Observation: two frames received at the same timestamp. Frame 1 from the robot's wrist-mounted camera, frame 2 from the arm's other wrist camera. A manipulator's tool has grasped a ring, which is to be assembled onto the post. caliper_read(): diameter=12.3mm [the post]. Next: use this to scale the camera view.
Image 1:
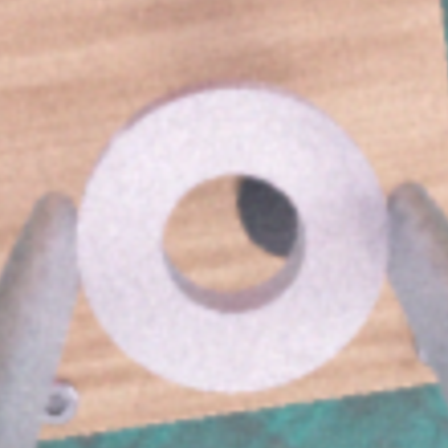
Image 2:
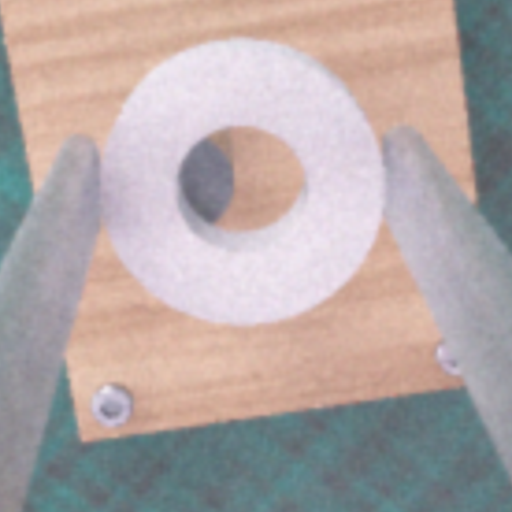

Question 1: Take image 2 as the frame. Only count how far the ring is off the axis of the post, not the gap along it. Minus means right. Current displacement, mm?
-7.0 mm
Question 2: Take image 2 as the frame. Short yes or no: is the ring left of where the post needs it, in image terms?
No
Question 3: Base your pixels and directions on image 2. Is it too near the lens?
Yes
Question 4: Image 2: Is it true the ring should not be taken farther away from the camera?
No
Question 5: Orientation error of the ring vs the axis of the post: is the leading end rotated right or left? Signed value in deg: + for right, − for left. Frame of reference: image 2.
2
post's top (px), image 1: [295, 203]
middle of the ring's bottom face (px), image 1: [229, 225]
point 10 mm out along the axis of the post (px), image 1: [303, 230]
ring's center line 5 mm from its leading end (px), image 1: [232, 238]
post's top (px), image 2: [181, 183]
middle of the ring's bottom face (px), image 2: [241, 172]
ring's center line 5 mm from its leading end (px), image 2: [241, 184]
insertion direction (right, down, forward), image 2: [-0.01, -0.18, 0.98]
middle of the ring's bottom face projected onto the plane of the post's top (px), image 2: [241, 168]
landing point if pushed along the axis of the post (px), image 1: [229, 220]
